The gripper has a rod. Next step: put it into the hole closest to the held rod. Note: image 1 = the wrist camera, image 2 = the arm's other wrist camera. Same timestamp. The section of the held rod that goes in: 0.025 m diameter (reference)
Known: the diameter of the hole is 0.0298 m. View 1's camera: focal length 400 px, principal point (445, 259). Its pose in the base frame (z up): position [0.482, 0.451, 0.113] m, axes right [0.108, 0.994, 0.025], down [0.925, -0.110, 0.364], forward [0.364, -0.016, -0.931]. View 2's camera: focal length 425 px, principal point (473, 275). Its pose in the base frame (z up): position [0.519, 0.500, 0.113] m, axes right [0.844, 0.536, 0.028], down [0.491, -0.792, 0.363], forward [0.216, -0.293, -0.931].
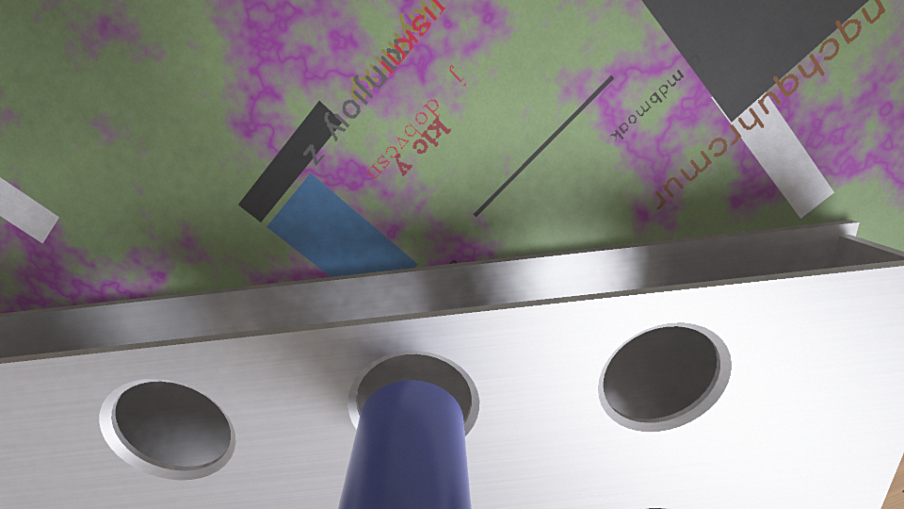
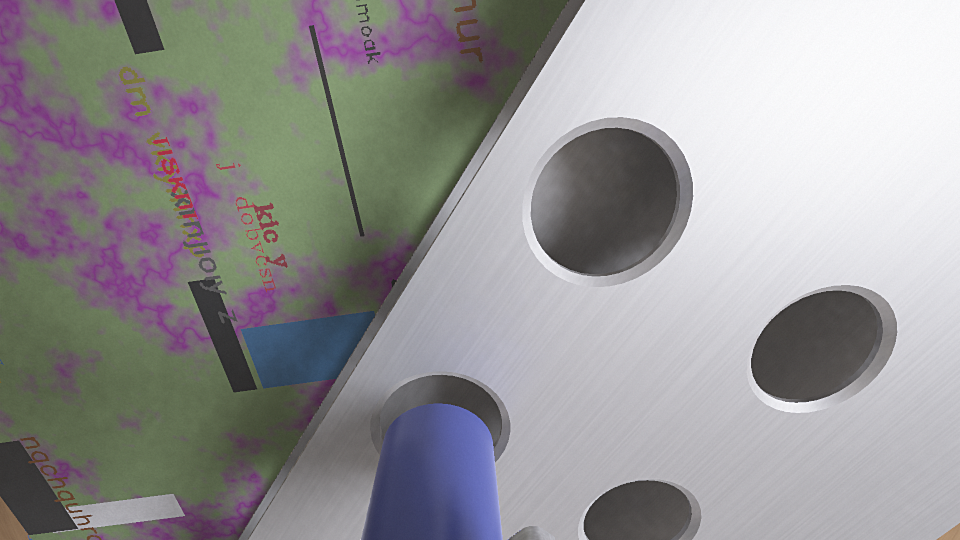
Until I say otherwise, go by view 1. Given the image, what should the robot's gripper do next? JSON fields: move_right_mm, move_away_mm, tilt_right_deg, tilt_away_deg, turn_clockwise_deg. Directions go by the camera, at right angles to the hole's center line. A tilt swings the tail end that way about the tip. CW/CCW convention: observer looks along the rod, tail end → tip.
{"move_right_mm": 0.3, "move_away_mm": 0.2, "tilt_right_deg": 0, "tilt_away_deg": 0, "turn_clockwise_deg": 0}
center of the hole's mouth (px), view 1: (414, 406)
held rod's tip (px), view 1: (411, 422)
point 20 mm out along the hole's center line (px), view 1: (409, 474)
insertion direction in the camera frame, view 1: [-0.03, -0.36, 0.93]
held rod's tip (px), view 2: (438, 448)
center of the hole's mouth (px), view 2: (440, 430)
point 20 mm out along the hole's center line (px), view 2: (436, 502)
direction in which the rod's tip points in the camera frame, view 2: [-0.03, -0.37, 0.93]
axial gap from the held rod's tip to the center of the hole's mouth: 6 mm
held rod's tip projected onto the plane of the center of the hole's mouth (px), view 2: (439, 431)
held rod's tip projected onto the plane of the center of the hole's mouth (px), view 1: (412, 406)
